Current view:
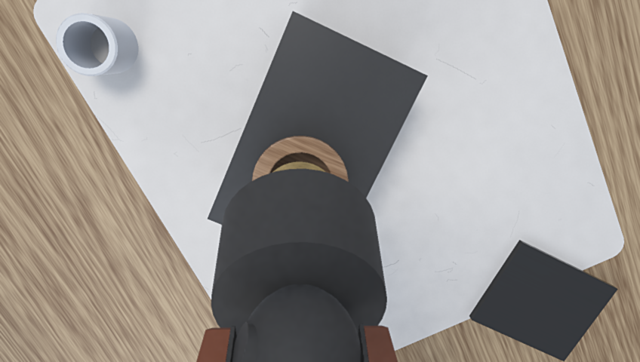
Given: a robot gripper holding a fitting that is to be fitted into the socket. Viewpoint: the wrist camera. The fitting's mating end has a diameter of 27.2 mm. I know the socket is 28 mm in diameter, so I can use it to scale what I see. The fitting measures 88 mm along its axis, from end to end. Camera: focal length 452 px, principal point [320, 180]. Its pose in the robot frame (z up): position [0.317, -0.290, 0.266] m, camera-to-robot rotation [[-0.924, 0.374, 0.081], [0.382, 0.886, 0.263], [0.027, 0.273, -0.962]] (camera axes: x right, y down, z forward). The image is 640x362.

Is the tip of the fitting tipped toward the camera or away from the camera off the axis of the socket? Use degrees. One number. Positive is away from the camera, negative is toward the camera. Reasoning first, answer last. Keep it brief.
Tip at [299, 189]
50 mm back along its center line: [299, 286]
If it were straight, that would be at [296, 240]
The difference has a component of 50.0 px away from the camera
At about 3.1 px/mm, that's 50.0 / 3.1 = 16.1 mm
Its back end leans asin(16.1 / 50) = 19° that way, so its tip points toward the camera
So: -19

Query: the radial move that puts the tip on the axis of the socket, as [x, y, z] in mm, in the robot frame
[1.1, 2.9, 0.0]

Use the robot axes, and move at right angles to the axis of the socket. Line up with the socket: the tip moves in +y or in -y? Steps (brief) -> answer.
Move right ≈ 0.3 mm, along [-0.90, 0.44, 0.00]
Move away from the camera ≈ 3.1 mm, along [0.44, 0.90, 0.00]
y: 0.3 × 0.44 + 3.1 × 0.9 = 2.9 mm
So: +y

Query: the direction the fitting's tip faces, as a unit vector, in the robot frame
[-0.11, -0.30, -0.95]

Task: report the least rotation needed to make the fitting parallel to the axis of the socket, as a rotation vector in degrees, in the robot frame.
[18, -6, 0]

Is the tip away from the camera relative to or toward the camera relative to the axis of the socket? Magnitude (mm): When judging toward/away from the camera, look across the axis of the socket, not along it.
Toward, 3.1 mm

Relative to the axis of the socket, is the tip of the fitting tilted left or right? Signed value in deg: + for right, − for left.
-2

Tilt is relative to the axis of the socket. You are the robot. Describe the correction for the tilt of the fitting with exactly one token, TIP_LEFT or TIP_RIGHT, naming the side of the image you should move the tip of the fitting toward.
TIP_RIGHT

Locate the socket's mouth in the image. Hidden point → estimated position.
[300, 184]

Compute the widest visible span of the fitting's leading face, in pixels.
66 px

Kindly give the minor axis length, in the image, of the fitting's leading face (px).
53 px

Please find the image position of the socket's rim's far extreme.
[298, 214]

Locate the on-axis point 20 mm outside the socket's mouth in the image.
[299, 198]
